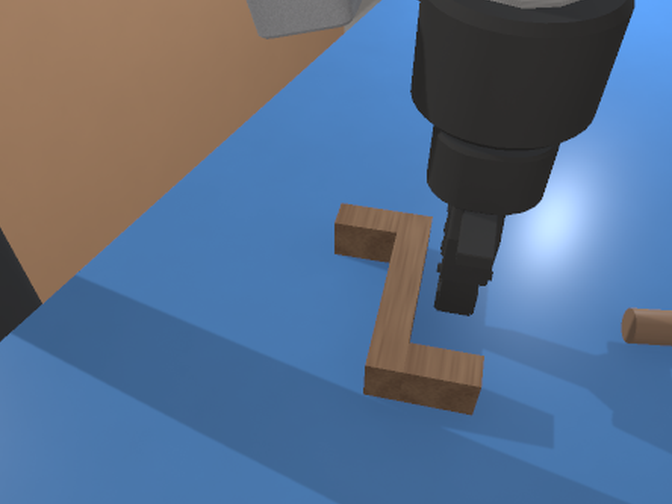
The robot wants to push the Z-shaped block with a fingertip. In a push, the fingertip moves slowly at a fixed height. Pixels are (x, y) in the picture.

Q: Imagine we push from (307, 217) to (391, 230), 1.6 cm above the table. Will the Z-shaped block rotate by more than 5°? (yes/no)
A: yes
